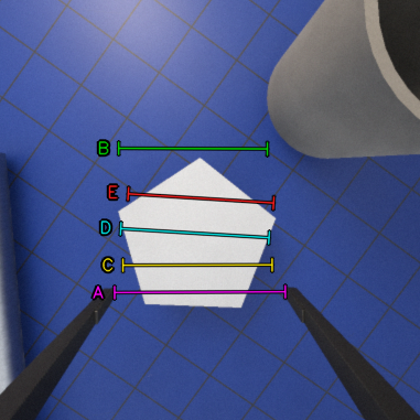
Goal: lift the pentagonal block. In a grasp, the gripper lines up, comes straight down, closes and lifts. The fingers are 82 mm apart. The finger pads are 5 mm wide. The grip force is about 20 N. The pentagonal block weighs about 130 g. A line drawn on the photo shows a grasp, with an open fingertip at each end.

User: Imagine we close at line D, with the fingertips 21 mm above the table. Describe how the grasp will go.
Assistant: It's held firmly, and lifts cleanly.
